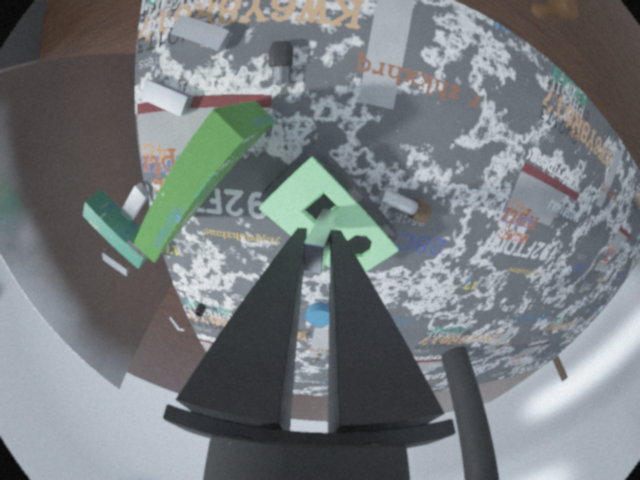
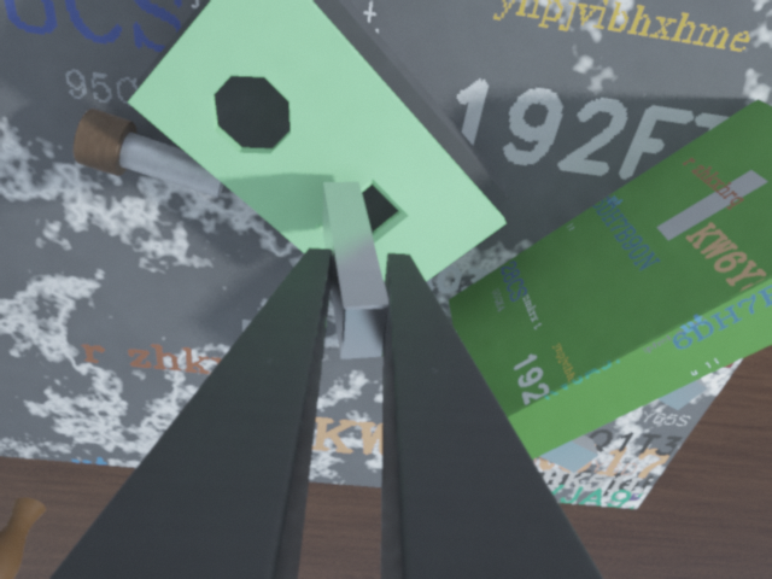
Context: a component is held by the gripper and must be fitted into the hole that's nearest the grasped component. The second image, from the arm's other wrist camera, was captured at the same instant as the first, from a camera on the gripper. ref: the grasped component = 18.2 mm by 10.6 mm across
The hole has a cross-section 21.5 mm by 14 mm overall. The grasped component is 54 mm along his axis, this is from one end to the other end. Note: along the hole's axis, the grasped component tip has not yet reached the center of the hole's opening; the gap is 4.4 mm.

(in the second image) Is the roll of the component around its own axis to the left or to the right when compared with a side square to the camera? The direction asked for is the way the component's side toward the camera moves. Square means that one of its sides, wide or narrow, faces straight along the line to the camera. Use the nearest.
Right
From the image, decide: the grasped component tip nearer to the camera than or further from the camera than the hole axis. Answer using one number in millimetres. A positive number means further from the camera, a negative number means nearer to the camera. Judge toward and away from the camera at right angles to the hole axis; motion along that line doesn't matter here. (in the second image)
-7
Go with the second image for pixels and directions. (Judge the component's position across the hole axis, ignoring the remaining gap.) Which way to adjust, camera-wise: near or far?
Far.
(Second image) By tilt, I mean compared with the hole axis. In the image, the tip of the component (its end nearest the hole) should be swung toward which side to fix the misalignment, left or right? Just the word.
right
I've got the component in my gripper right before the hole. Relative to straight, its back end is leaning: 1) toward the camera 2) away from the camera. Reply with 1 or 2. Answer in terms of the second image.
2
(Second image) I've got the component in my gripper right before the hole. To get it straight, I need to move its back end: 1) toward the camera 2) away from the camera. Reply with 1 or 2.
1
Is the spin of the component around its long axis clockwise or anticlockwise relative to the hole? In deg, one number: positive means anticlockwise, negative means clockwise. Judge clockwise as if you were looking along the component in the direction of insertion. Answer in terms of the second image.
43.4
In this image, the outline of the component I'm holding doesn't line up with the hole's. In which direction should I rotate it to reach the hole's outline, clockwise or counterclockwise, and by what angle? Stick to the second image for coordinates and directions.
Clockwise, 43.4°.
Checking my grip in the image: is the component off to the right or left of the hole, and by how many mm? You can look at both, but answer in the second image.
Left, 7 mm
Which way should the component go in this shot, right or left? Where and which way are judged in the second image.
It should go right.
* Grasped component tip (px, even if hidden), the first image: (329, 220)
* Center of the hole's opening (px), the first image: (320, 209)
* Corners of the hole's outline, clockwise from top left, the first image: (303, 211), (324, 193), (337, 206), (316, 223)
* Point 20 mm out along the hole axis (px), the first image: (319, 222)
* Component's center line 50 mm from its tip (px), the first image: (314, 255)
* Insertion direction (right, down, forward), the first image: [0.02, -0.59, 0.81]
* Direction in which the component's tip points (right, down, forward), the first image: [0.17, -0.46, 0.87]
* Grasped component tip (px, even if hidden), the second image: (340, 206)
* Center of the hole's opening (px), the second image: (362, 221)
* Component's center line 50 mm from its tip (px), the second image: (362, 322)
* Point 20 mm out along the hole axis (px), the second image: (361, 253)
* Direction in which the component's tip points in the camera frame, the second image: [-0.16, -0.67, 0.73]
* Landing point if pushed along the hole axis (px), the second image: (340, 200)
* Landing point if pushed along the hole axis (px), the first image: (329, 217)
